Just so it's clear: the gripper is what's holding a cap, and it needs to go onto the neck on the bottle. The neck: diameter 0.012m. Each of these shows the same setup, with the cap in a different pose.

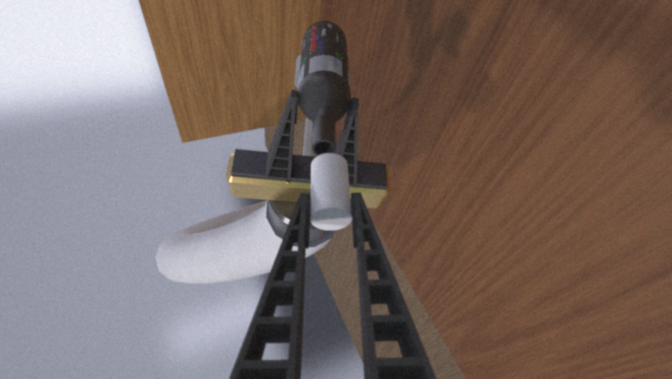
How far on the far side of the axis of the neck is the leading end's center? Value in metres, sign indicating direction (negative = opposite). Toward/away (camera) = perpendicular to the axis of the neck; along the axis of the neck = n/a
-0.0011
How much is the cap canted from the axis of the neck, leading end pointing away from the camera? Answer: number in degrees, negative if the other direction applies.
-1.6
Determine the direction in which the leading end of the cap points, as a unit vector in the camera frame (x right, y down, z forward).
[-0.04, -0.78, 0.62]

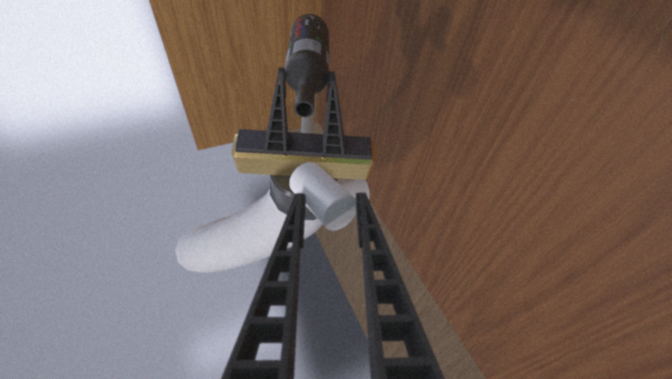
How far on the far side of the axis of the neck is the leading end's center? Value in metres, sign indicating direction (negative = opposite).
-0.0051
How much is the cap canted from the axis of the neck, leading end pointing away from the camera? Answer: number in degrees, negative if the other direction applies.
15.6
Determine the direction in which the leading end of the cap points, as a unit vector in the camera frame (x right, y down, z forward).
[-0.54, -0.50, 0.68]

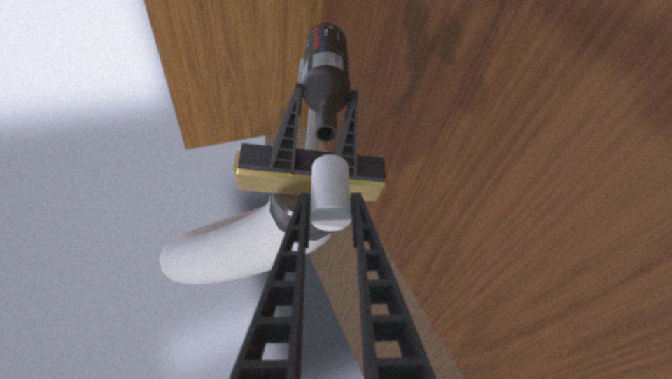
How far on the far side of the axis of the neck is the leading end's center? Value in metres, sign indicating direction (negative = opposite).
-0.0035
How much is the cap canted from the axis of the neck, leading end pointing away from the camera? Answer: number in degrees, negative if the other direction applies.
0.0
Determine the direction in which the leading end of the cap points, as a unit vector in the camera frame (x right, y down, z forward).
[-0.02, -0.74, 0.67]

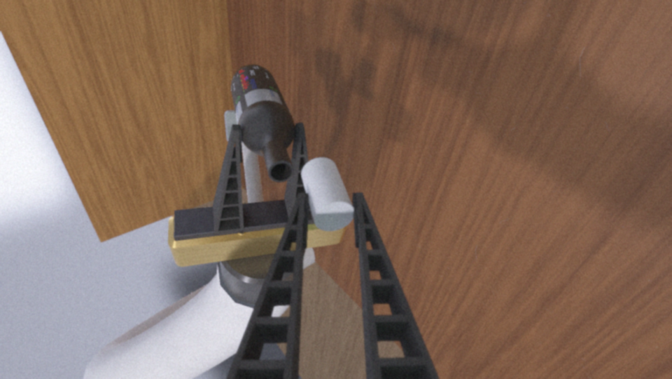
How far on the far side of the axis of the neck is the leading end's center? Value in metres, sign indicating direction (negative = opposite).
0.0063
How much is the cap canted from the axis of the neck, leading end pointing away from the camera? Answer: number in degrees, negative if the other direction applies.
-2.9
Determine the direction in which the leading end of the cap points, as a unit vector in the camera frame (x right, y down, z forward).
[-0.25, -0.65, 0.72]

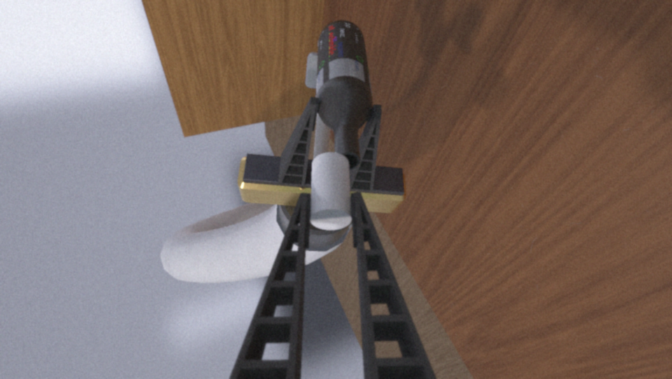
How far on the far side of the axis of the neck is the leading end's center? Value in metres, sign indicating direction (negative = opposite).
0.0005
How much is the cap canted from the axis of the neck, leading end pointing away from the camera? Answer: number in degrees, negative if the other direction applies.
-2.8
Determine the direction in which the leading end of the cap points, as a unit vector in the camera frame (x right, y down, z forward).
[-0.01, -0.81, 0.58]

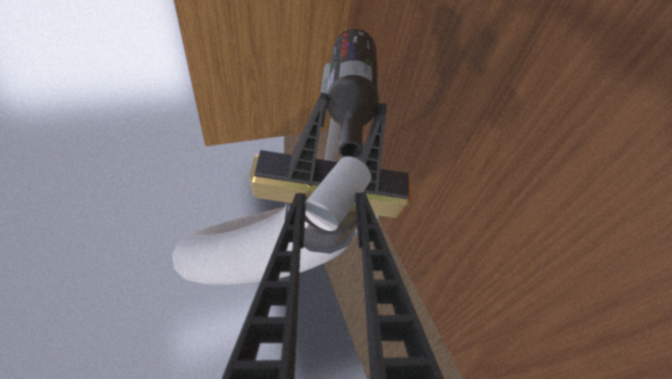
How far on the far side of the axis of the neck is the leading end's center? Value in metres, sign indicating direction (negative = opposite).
-0.0008
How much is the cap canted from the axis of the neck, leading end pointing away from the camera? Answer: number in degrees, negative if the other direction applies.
-1.3
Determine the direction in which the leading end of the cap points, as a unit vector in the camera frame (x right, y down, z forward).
[0.51, -0.65, 0.56]
